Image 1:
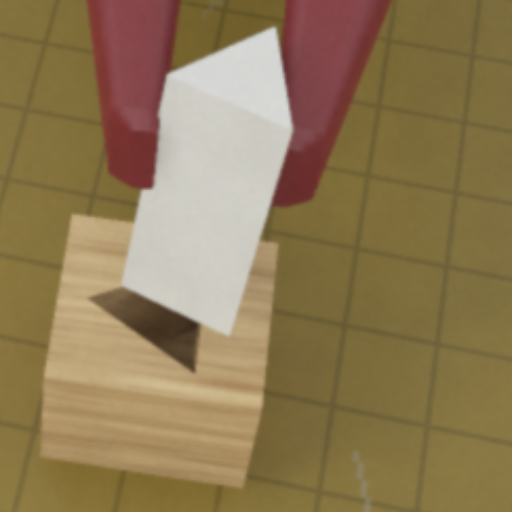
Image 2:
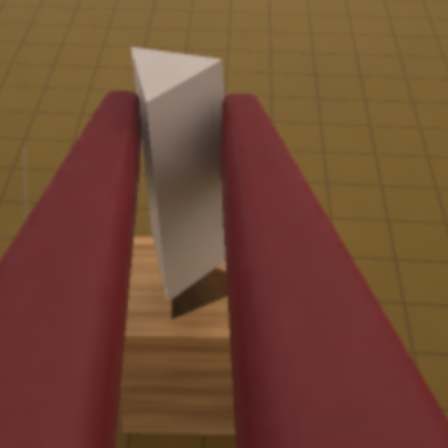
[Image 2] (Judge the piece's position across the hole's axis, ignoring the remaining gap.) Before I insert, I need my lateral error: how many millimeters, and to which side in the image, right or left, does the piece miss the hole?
2.3 mm, left

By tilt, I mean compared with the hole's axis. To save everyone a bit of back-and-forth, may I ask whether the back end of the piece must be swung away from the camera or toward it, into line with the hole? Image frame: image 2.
Away

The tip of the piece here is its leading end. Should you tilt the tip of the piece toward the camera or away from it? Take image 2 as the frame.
toward

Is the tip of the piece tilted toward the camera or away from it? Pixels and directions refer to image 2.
away

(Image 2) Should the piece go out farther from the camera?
Yes

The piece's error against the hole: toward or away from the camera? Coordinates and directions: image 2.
Toward

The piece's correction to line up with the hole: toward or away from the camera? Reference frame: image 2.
Away

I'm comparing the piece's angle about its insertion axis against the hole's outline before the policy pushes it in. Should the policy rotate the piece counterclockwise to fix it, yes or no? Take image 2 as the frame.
No.

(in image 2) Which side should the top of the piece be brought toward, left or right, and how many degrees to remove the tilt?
Right, 4°
